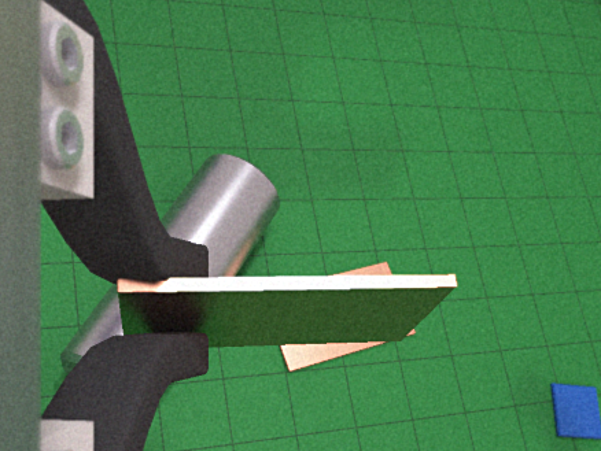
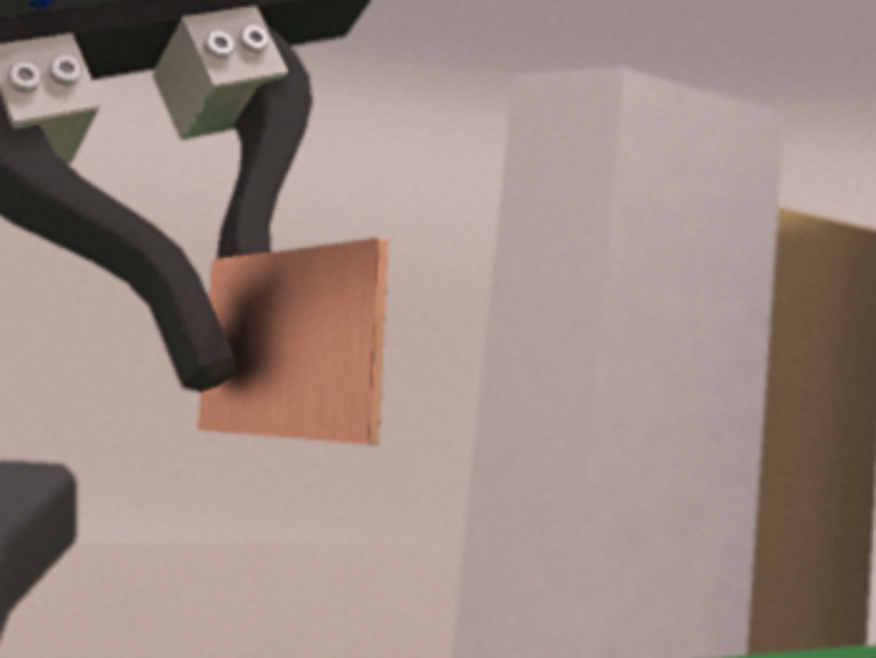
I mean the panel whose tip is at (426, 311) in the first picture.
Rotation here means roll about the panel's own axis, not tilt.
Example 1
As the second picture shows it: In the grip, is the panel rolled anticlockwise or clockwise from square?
clockwise

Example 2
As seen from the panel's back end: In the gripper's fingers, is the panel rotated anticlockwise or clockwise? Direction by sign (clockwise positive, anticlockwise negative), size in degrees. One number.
-19.6
